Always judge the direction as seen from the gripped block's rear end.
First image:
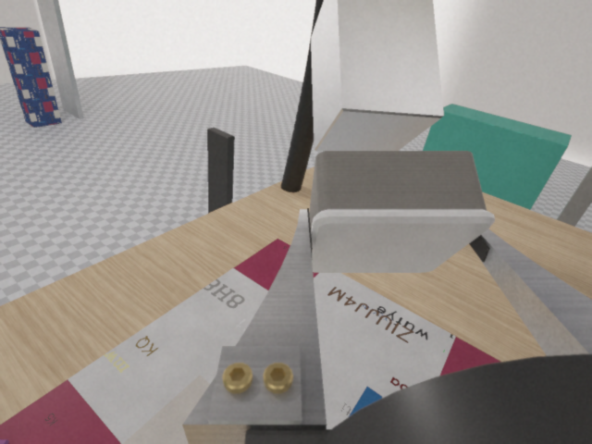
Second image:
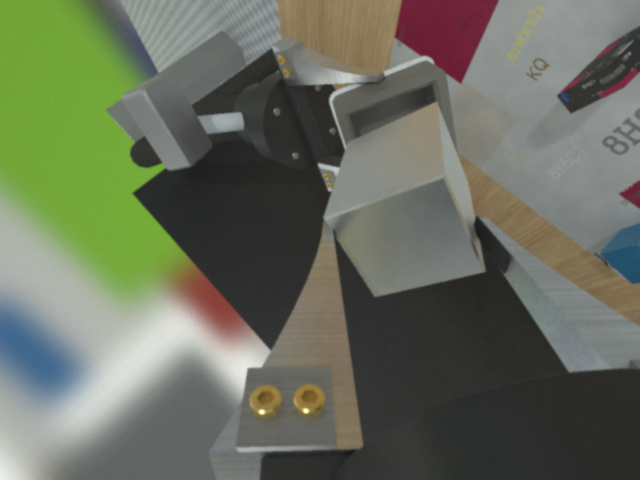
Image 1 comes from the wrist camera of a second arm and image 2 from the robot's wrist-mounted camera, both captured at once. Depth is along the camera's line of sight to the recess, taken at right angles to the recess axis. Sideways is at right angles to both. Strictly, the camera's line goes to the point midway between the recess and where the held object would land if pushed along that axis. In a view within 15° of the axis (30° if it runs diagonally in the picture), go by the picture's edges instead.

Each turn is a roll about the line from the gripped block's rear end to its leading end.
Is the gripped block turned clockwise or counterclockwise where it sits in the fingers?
counterclockwise
